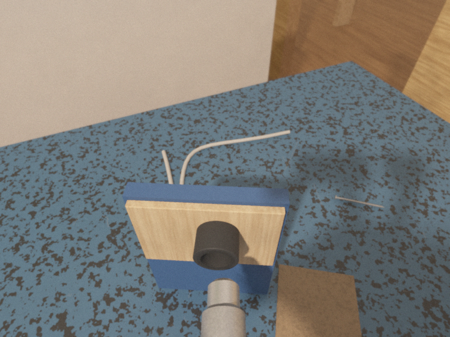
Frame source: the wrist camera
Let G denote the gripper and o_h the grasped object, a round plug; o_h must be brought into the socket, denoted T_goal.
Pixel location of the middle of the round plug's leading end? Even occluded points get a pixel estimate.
(223, 283)

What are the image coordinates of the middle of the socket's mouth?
(215, 260)

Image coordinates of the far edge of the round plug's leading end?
(223, 288)

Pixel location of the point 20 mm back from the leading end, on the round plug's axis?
(223, 330)

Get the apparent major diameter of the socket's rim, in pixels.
31 px

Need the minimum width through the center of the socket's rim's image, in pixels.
14 px

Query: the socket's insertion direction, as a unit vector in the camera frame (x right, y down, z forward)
[0.06, -0.72, 0.69]

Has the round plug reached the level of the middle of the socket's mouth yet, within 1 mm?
No

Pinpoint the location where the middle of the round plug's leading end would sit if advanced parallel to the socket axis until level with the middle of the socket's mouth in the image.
(224, 261)

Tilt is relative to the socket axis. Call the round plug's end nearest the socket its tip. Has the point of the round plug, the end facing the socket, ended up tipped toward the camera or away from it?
Away from it

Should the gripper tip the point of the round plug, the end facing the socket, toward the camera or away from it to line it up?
Toward the camera

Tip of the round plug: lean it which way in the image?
Right
